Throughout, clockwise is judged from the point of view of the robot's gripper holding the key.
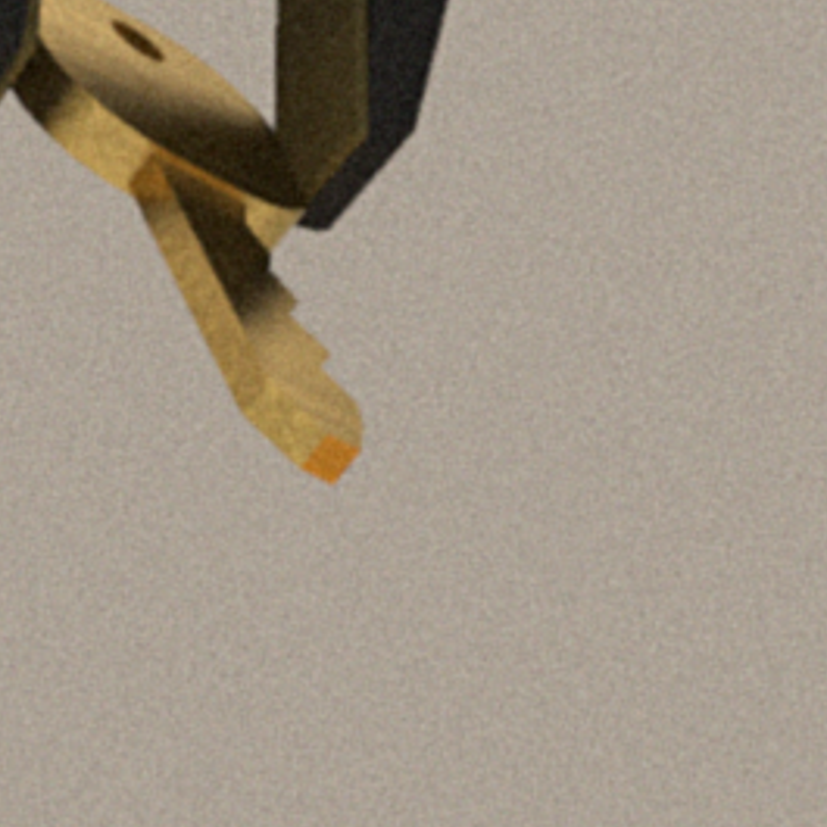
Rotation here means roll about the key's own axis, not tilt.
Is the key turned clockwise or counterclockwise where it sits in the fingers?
counterclockwise

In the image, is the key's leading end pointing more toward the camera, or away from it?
toward
